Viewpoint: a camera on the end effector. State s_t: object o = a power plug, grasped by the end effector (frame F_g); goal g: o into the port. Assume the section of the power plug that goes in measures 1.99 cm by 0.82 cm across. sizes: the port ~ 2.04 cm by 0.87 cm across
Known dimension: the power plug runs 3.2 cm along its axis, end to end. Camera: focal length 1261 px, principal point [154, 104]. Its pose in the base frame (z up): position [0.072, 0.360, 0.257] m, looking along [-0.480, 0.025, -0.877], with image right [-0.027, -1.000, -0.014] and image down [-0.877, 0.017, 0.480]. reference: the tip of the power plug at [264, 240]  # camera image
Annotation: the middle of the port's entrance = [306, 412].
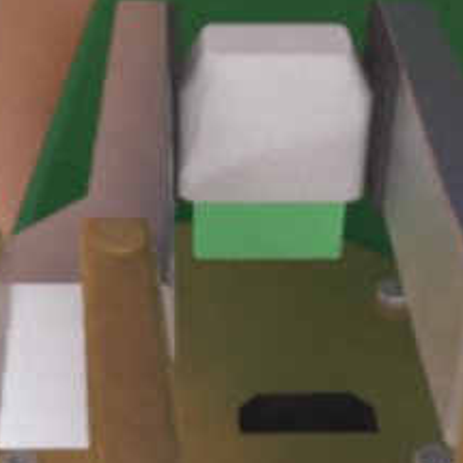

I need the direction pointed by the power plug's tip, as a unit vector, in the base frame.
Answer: [-1.00, 0.03, -0.06]

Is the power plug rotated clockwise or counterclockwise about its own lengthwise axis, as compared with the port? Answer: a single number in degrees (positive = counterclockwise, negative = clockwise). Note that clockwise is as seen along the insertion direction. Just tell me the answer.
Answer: 1

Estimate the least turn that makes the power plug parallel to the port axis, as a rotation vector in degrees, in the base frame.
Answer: [0, 3, 2]

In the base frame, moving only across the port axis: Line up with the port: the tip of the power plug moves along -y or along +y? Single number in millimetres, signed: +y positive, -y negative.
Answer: -6

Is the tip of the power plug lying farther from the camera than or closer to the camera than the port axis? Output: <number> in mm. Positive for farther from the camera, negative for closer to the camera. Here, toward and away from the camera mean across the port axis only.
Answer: 2

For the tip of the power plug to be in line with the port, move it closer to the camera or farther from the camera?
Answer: Closer

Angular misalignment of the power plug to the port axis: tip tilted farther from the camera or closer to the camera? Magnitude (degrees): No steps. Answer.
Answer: Farther, 3 degrees

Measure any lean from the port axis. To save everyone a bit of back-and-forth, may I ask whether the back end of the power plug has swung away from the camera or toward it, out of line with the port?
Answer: Toward

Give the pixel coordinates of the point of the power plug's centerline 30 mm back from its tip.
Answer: [275, 54]

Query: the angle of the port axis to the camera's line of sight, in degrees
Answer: 48 degrees

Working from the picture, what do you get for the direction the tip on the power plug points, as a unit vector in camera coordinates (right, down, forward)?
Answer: [0.00, 0.85, 0.53]

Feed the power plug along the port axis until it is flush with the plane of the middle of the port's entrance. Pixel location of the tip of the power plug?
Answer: [261, 398]

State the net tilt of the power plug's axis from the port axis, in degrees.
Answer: 4 degrees
